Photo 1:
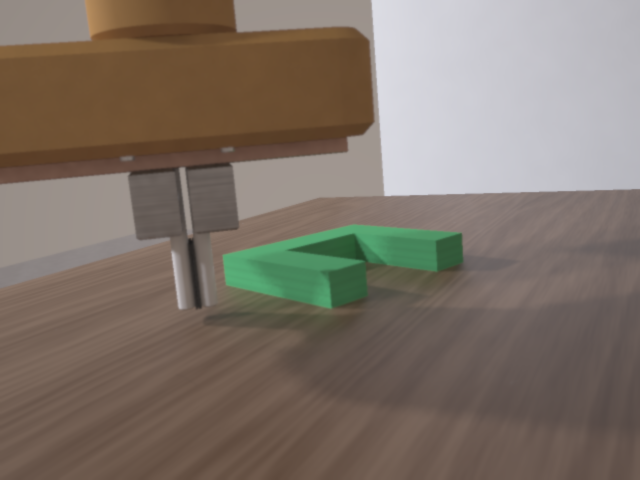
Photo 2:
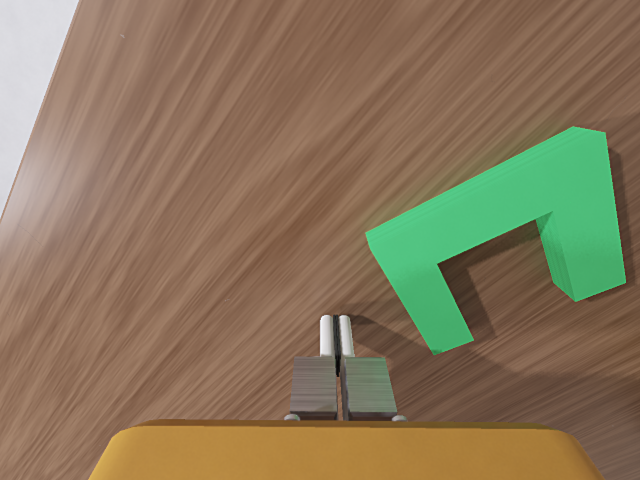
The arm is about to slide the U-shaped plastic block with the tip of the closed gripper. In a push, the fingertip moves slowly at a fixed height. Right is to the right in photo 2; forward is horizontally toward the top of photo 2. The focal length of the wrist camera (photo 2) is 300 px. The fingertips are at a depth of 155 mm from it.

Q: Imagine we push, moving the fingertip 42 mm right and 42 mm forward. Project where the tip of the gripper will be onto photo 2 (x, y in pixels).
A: (430, 254)

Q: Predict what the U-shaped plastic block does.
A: It slides, and turns clockwise by about 10° (seen from above).
